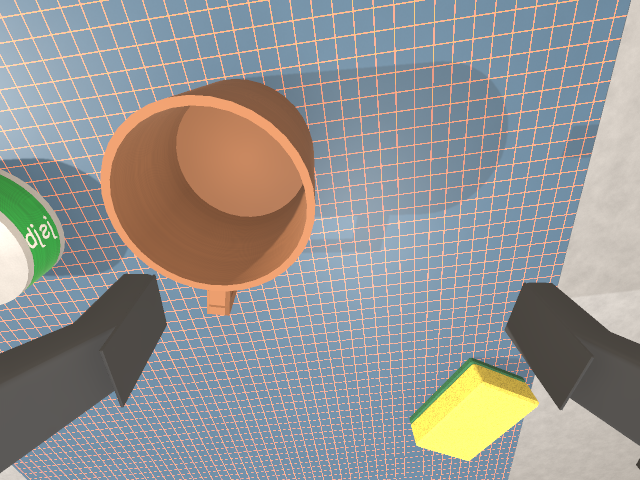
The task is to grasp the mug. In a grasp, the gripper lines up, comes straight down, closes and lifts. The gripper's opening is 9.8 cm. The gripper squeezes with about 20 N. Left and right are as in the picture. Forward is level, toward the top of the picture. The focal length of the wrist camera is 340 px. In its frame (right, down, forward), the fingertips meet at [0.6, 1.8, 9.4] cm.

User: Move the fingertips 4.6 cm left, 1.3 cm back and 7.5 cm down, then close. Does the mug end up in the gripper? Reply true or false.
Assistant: true
